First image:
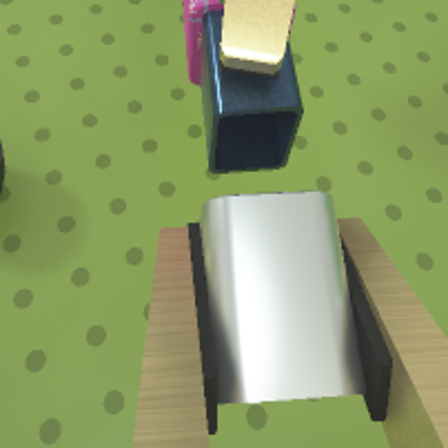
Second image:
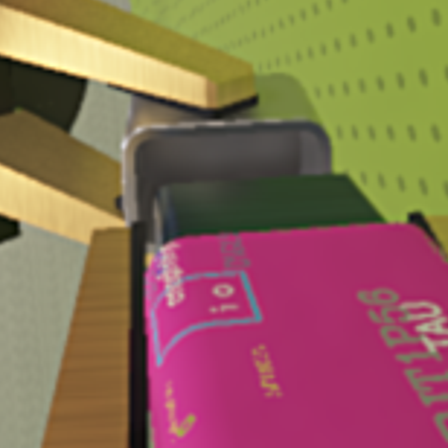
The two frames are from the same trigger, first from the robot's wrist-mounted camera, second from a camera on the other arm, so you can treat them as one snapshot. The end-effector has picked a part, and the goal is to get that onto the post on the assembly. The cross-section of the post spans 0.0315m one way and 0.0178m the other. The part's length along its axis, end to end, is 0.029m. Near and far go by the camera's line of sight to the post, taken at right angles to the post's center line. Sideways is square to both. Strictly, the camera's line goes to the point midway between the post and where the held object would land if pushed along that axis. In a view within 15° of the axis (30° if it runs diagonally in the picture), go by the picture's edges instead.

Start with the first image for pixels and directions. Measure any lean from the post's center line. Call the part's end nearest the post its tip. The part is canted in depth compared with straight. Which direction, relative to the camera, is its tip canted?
Toward the camera

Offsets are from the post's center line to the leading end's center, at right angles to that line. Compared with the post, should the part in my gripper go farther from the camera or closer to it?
It should go farther from the camera.

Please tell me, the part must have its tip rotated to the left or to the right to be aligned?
To the left.

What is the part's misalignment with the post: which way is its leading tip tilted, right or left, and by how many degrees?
Right, 2 degrees

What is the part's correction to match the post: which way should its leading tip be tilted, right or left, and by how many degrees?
Left, 2 degrees

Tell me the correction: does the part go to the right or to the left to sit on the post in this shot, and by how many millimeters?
To the right, 1.1 millimeters

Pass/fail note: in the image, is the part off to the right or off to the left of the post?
Off to the left
